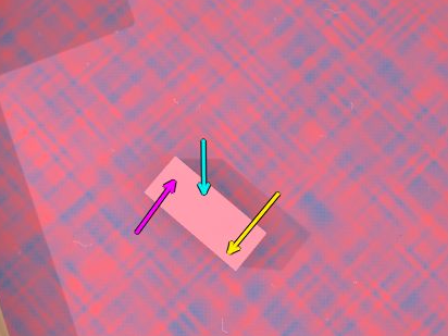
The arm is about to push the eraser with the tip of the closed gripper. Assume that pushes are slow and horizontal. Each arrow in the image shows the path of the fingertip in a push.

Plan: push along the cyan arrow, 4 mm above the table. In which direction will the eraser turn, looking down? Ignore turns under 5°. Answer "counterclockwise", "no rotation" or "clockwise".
counterclockwise
